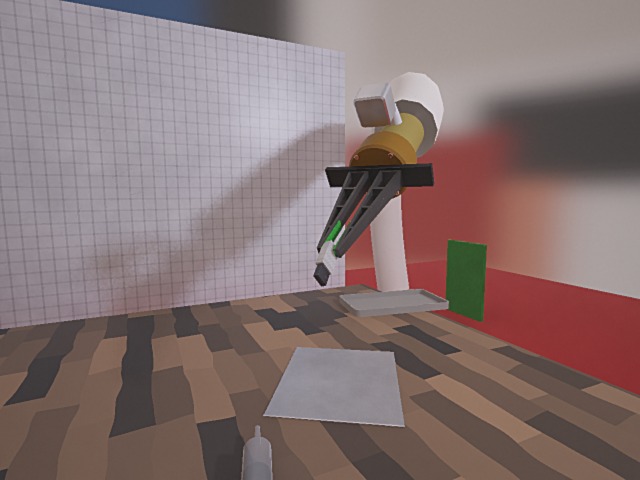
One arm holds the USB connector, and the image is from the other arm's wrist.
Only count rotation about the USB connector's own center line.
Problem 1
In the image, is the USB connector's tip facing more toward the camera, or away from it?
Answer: Toward

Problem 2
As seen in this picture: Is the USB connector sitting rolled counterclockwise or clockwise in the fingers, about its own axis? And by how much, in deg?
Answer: Counterclockwise, 13.8°

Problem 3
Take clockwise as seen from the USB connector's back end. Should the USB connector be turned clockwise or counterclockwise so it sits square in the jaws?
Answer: Counterclockwise
